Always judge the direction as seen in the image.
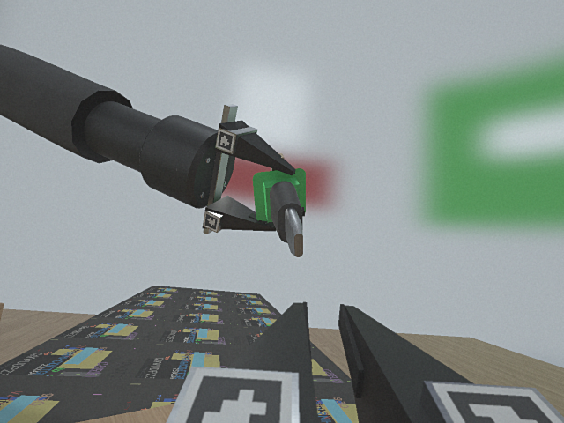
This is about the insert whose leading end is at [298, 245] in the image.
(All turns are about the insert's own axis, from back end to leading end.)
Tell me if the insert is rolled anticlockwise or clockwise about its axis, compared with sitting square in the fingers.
anticlockwise
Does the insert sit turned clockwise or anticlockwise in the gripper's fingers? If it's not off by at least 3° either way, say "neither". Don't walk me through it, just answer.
anticlockwise
